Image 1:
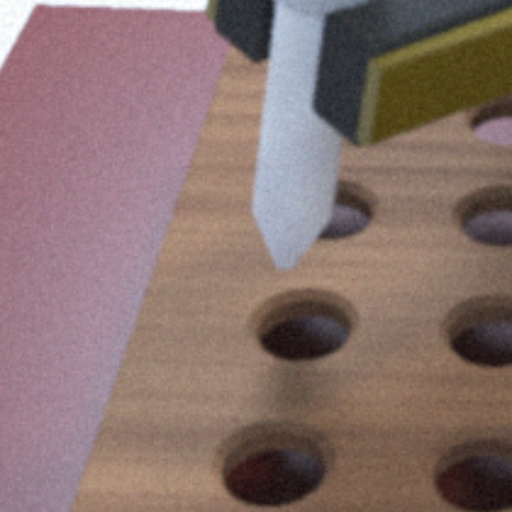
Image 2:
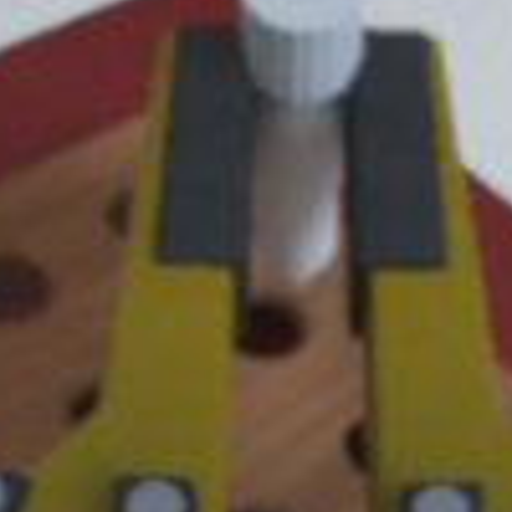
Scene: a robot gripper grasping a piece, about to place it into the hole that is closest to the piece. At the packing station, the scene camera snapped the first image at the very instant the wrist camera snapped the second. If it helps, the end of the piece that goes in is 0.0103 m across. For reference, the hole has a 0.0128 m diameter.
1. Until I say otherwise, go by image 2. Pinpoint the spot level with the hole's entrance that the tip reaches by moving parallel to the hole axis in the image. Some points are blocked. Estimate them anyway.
(284, 320)

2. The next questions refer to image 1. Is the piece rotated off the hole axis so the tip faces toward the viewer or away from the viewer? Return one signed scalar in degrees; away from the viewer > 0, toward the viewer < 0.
3

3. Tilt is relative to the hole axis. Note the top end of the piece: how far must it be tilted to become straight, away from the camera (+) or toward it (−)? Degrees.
3°

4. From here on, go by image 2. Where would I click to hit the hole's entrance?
(262, 319)

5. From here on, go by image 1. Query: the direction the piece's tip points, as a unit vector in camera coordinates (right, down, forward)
[-0.21, 0.81, 0.55]

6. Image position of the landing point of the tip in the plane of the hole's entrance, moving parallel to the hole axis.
(288, 313)

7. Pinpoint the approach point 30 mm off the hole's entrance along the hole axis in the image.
(292, 141)

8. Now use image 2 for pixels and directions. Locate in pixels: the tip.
(294, 282)

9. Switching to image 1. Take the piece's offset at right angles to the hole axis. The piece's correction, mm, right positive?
2 mm

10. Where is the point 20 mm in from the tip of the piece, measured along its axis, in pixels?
(301, 144)

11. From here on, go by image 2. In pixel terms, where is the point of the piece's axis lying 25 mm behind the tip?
(298, 166)

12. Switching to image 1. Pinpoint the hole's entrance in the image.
(303, 323)

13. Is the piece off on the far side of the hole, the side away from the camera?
Yes

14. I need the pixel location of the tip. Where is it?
(284, 263)

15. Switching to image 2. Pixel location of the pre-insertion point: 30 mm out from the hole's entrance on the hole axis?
(296, 173)

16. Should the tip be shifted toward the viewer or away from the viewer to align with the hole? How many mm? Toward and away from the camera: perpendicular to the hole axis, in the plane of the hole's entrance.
Toward, 1 mm
